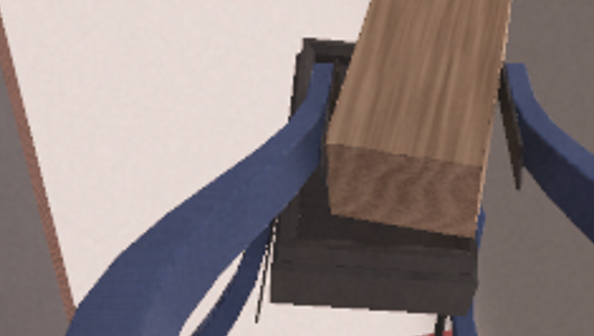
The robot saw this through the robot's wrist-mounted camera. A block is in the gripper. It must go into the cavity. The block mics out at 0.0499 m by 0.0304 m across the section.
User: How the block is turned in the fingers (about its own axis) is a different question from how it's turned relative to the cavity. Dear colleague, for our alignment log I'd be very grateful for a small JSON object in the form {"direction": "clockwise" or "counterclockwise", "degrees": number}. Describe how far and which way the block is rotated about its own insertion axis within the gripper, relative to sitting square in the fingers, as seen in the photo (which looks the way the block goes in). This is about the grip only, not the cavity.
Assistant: {"direction": "clockwise", "degrees": 11.0}

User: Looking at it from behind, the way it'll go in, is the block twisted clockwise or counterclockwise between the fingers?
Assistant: clockwise

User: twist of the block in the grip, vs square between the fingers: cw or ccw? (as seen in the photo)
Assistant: cw

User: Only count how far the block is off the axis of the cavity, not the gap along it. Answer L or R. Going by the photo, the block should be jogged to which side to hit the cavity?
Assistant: L

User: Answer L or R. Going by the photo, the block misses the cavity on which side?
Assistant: R

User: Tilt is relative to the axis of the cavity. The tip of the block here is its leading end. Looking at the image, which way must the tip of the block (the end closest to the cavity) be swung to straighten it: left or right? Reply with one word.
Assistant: left

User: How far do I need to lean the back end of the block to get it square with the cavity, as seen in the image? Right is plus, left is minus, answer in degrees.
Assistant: 7.1°

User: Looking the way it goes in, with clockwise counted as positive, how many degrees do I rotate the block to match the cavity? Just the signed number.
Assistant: -11.0

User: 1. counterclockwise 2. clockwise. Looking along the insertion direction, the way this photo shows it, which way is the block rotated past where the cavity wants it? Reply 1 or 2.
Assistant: 2

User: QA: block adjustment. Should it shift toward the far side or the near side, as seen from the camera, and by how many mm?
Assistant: Far side, 2.5 mm
